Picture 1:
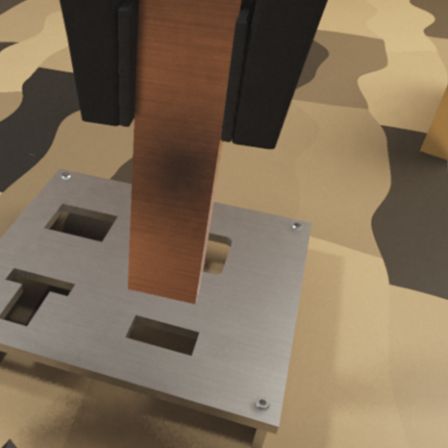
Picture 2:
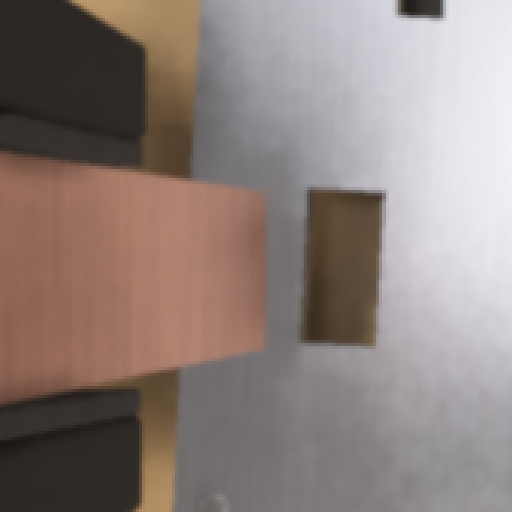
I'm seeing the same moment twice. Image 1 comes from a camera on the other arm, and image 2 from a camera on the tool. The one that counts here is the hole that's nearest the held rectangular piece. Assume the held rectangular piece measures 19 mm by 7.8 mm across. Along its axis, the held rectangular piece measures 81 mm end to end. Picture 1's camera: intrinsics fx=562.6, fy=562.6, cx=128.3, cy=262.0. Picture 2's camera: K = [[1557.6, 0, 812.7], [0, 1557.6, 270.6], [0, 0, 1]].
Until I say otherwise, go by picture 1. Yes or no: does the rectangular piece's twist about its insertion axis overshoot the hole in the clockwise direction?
No

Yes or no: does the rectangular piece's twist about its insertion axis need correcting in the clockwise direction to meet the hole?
Yes

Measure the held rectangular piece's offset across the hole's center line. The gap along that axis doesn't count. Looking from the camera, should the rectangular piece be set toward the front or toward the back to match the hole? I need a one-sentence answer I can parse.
It should be set toward the back.

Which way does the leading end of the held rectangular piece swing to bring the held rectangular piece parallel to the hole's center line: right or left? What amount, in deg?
0°
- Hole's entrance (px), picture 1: [162, 334]
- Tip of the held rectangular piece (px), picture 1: [164, 290]
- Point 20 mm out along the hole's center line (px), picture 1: [167, 289]
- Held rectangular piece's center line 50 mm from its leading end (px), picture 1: [180, 126]
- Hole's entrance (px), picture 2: [342, 267]
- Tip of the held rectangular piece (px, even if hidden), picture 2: [235, 270]
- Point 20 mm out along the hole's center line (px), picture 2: [305, 268]
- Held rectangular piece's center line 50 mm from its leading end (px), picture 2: [68, 274]
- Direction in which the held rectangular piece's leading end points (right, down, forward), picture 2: [-0.07, -0.01, 1.00]
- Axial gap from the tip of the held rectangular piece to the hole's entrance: 25.7 mm
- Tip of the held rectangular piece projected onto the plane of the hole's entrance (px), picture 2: [291, 268]
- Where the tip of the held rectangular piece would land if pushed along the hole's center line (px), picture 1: [158, 350]
